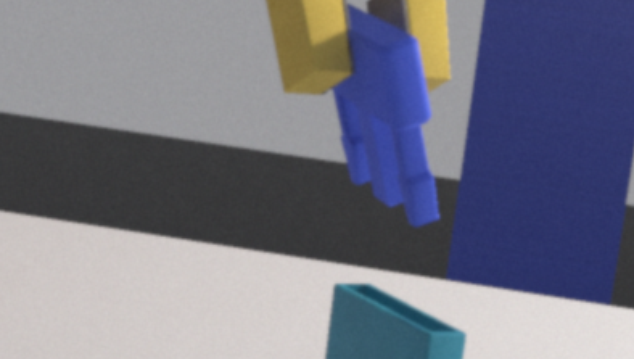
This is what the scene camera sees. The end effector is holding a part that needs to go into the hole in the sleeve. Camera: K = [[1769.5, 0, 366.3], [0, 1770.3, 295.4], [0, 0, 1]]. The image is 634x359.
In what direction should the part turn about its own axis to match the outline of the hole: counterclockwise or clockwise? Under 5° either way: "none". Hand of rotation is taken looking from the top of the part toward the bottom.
counterclockwise

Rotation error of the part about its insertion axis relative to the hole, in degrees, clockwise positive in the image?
+6.4

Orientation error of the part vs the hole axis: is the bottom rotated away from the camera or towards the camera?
away

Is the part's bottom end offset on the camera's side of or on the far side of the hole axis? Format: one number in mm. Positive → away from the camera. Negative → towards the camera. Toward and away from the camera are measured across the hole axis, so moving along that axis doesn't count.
-1.0

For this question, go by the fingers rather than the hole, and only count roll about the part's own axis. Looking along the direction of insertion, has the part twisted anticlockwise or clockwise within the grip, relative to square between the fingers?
clockwise

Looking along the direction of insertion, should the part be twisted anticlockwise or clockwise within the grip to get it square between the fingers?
anticlockwise
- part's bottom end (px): (393, 198)
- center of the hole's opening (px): (397, 307)
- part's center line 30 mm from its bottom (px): (366, 63)
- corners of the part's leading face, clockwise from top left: (350, 180), (373, 172), (439, 218), (415, 227)
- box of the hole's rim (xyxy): [341, 284, 458, 332]
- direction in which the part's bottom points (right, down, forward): [0.19, 0.88, 0.44]
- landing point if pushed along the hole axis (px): (379, 305)
